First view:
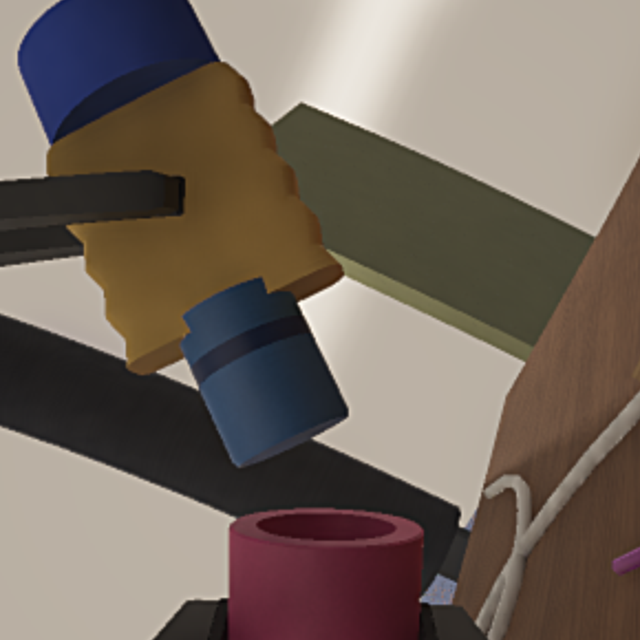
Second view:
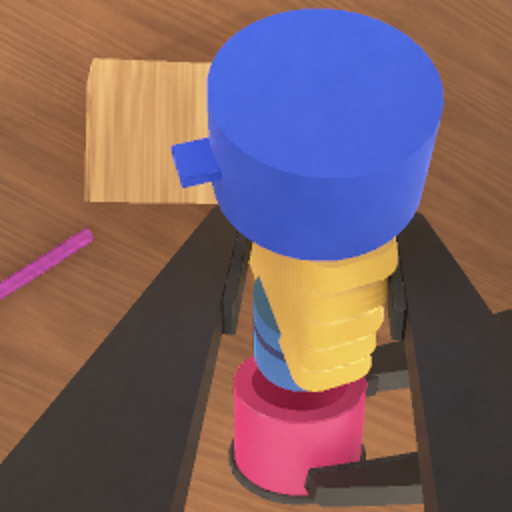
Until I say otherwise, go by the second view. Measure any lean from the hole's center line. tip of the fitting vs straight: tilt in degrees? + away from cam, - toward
+28°
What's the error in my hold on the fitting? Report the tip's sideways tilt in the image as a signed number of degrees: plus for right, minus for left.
-2°
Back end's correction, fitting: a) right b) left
b
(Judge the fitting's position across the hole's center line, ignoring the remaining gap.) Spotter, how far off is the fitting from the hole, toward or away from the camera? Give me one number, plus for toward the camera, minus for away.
+6.2 mm
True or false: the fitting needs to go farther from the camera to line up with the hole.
True
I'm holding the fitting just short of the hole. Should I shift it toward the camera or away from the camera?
I should shift it away from the camera.
